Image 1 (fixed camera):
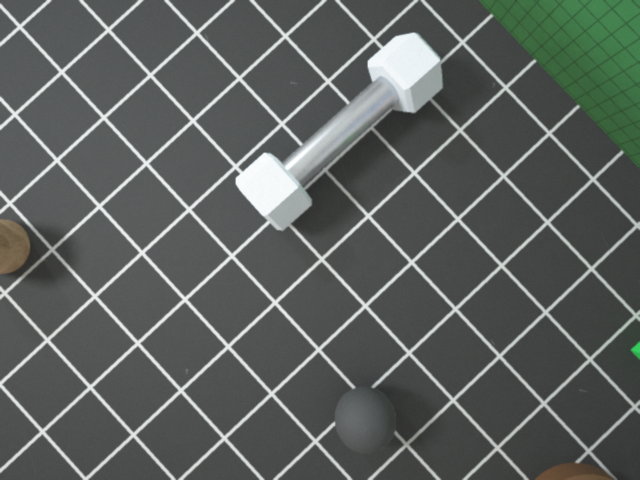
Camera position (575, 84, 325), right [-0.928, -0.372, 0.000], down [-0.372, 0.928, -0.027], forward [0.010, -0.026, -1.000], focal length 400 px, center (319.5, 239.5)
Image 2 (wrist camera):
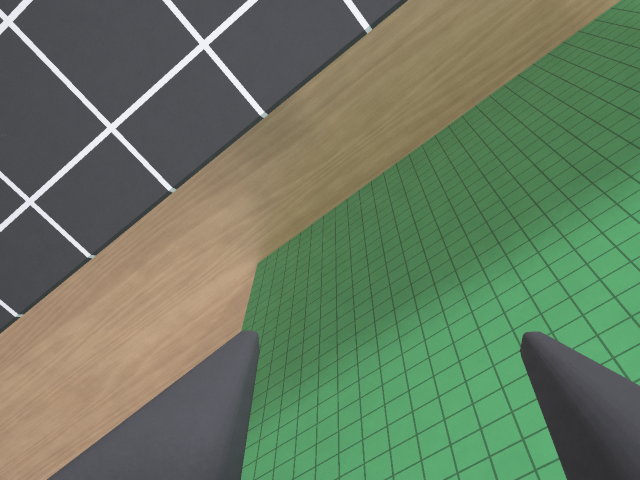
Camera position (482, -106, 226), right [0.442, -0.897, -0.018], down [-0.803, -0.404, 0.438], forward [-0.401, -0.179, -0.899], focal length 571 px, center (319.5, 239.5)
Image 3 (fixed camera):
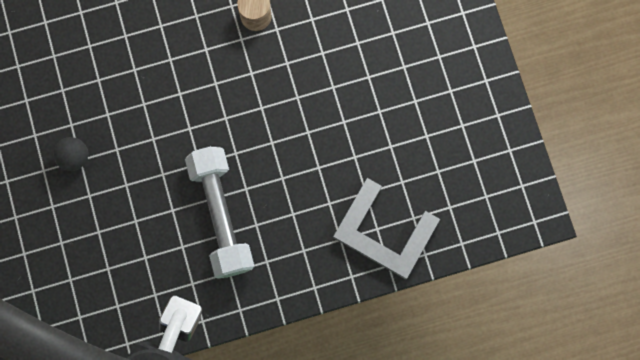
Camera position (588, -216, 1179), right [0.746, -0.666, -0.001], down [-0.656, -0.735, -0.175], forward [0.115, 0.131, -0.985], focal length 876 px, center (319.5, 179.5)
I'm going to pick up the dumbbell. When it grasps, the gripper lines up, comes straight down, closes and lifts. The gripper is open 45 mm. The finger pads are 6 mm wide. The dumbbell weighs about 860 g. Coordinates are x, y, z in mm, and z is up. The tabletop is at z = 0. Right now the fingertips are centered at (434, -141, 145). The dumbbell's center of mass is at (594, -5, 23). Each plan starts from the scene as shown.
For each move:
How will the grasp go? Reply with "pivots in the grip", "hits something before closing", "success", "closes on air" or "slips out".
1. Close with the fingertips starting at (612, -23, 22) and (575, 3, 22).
success
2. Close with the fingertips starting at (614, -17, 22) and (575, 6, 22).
success
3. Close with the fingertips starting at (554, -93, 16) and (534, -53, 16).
slips out
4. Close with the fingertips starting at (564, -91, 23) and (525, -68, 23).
hits something before closing
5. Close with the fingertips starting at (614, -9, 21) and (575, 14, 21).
success
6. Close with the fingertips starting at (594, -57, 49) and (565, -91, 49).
closes on air
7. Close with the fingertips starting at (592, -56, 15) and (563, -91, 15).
pivots in the grip
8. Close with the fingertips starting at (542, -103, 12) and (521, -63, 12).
closes on air
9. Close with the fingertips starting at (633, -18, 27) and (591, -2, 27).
hits something before closing
